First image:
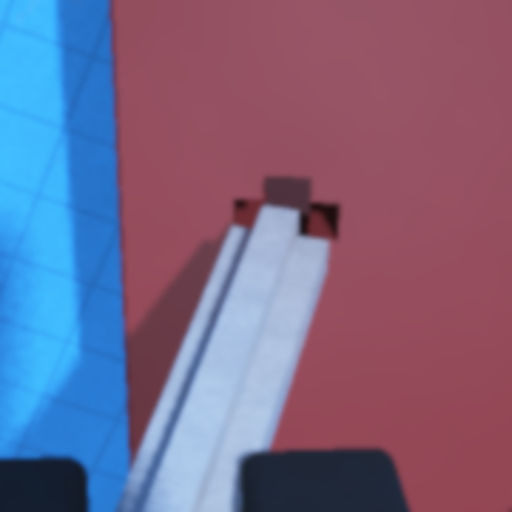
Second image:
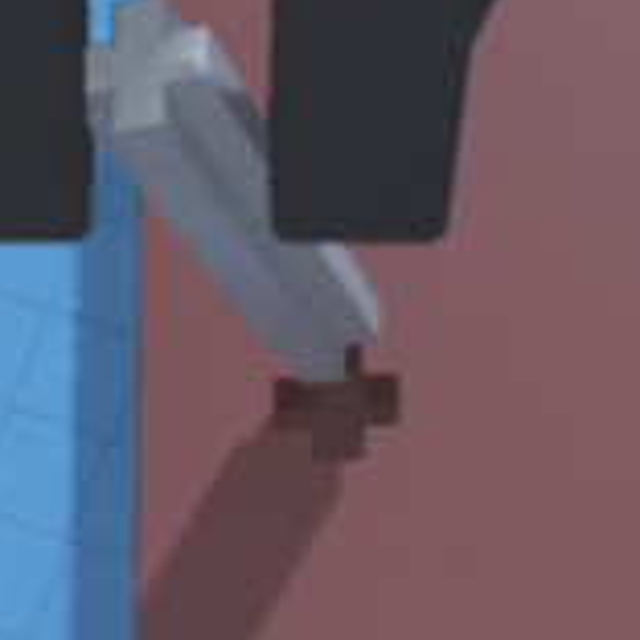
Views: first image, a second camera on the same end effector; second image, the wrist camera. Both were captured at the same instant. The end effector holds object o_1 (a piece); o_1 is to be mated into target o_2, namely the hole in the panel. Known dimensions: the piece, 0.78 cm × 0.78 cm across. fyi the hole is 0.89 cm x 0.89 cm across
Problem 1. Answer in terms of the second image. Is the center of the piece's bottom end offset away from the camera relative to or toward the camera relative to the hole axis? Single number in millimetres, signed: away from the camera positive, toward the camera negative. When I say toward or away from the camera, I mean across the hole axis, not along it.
+2.7
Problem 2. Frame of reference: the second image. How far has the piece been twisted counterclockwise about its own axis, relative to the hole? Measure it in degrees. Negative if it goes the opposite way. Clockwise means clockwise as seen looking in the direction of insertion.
0
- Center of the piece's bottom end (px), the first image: (281, 243)
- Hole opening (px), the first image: (286, 219)
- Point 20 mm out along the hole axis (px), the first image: (275, 381)
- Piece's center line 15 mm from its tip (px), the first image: (235, 367)
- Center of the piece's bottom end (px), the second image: (325, 330)
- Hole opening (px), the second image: (336, 401)
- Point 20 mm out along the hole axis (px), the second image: (315, 292)
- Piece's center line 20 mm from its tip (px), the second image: (245, 216)
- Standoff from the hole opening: 6.8 mm
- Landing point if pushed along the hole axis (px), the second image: (332, 365)
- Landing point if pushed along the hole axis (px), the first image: (284, 193)
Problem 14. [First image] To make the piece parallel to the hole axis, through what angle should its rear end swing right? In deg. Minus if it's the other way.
+10
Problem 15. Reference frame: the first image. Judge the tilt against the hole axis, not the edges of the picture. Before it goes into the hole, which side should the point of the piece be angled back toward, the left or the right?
It should be angled back toward the left.
